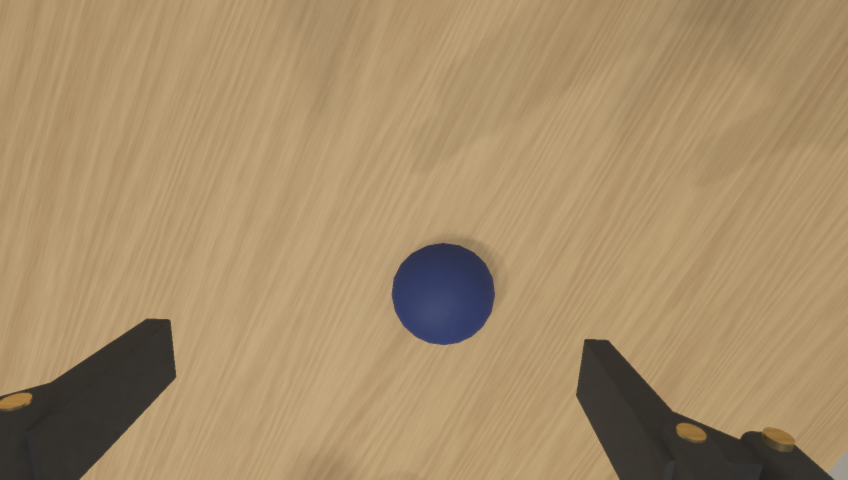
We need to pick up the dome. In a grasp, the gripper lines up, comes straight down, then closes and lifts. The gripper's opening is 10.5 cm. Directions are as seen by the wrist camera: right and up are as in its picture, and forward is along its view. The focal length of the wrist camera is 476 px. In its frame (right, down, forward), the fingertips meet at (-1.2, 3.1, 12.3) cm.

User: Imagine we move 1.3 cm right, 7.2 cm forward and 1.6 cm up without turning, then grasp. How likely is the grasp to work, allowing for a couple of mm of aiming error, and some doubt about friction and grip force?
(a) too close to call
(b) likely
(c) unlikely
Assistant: c
